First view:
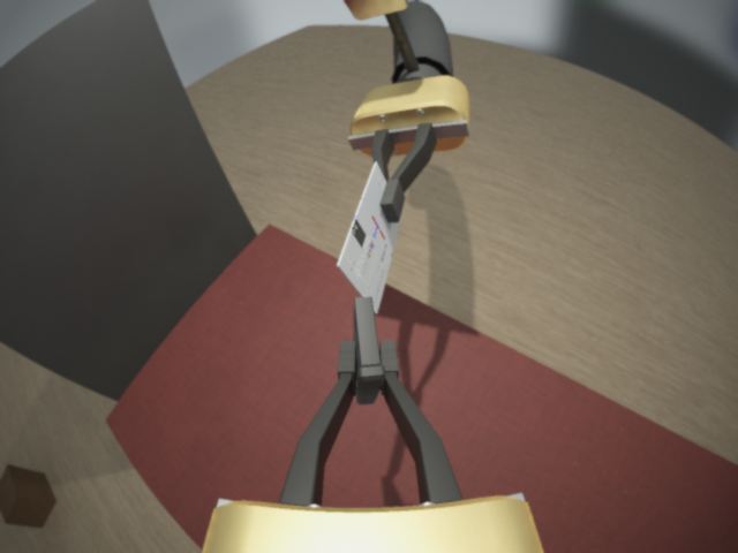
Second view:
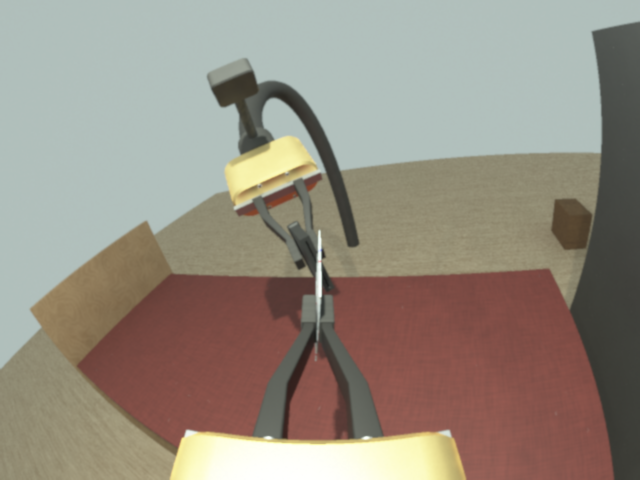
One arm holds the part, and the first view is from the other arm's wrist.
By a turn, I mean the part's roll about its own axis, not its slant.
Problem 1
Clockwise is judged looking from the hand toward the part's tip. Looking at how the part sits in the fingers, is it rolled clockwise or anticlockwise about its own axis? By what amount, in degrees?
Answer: Clockwise, 3°

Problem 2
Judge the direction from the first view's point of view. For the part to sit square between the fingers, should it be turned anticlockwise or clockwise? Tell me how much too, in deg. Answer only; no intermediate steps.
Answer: Clockwise, 3°

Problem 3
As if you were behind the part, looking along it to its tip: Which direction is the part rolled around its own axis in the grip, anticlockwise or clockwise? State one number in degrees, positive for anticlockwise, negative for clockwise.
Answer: -3
